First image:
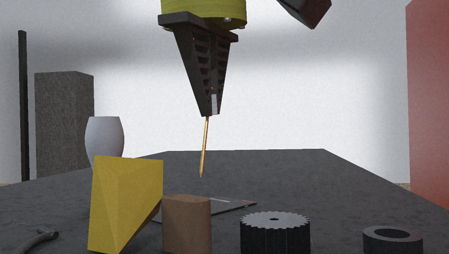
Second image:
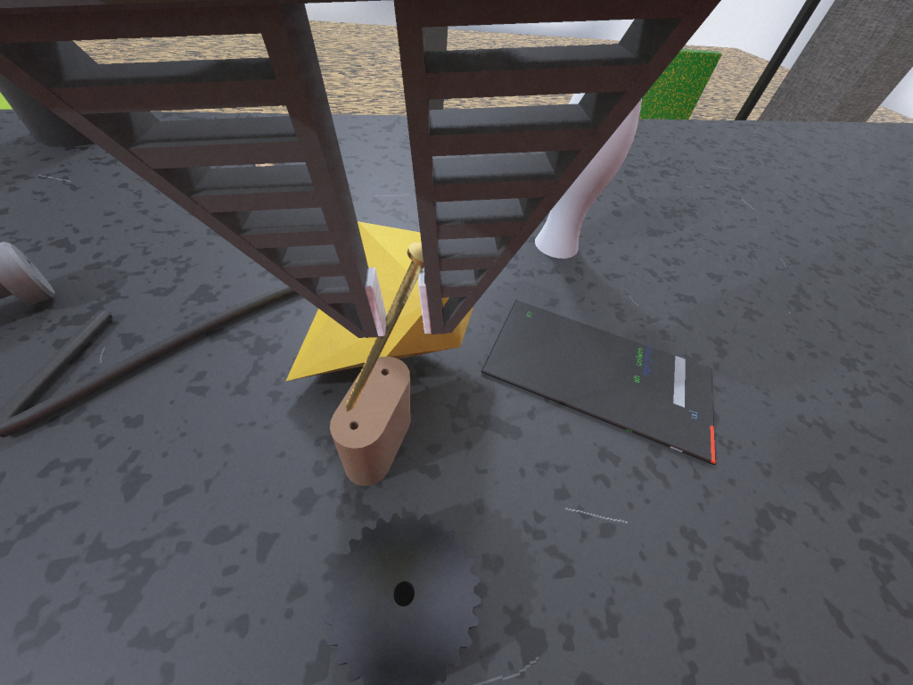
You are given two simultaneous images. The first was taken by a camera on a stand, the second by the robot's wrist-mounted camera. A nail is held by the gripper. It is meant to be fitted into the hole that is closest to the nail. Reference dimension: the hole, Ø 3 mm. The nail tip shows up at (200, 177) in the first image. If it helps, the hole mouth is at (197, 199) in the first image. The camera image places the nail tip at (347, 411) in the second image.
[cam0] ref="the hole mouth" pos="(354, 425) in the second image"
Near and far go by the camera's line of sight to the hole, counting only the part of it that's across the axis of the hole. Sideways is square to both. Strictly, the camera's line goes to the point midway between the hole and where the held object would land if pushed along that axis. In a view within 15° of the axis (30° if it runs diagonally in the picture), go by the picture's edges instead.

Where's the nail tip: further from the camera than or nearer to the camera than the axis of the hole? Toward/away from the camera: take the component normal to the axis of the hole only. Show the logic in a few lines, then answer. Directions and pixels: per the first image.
The first image: leading end at (200, 177), hole at (197, 199)
The second image: leading end at (347, 411), hole at (354, 425)
Let g be the gap along the axis, d the offset away from the first image's camera, and s the offset to the right in the first image
s ≈ 2.8 mm
In the first image it looks 14.4 mm out along the axis: 0.98 g + 0.19 d = 14.4
In the second image it looks -0.9 mm across the axis (right is positive): 1.0 d + 0.06 s = -0.9
Solving: g = 14.9 mm, d = -1.1 mm
Final answer: nearer
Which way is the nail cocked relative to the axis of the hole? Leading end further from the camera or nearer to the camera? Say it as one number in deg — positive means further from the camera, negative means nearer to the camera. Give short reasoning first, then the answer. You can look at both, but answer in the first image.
If it were straight, the nail would be seen about 82° from end-on
It's seen about 101° from end-on
Its upper end leans 101 - 82 = 19° further from the camera, so its leading end points nearer to the camera
Final answer: -19
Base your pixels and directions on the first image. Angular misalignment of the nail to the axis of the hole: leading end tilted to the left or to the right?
left
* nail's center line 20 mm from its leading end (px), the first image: (203, 148)
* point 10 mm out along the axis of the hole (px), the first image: (196, 184)
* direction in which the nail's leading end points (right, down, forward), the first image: [-0.09, 0.94, -0.33]
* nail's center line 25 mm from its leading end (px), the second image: (368, 366)
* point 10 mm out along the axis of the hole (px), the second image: (350, 410)
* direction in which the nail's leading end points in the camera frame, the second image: [-0.42, 0.60, 0.68]
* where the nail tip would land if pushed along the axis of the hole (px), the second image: (353, 433)
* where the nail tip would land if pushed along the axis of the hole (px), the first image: (201, 200)
